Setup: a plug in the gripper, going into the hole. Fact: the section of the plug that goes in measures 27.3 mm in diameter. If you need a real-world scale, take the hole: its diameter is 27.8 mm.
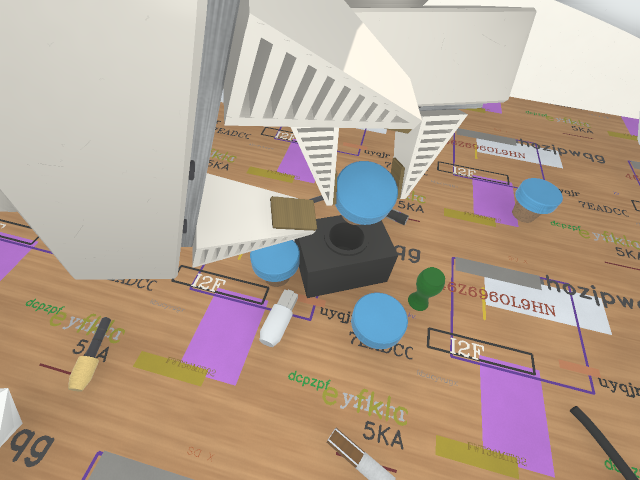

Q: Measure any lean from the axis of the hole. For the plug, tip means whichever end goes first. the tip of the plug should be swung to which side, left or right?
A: right
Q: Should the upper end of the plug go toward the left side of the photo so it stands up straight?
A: Yes
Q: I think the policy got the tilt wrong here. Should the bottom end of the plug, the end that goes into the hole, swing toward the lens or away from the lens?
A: toward
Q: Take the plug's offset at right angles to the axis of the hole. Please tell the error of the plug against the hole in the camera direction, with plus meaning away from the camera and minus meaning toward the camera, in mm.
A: -3 mm
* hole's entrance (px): (346, 235)
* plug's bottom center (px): (355, 210)
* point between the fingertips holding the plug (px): (363, 196)
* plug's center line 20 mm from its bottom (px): (362, 197)
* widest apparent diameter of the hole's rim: 36 px
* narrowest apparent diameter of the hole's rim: 27 px
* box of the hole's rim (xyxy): [329, 222, 364, 250]
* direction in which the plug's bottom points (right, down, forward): [-0.10, 0.30, 0.95]
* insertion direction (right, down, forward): [-0.05, 0.60, 0.80]
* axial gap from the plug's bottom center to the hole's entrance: 34 mm
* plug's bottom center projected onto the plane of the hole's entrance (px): (349, 239)
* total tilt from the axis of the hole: 19.5 degrees
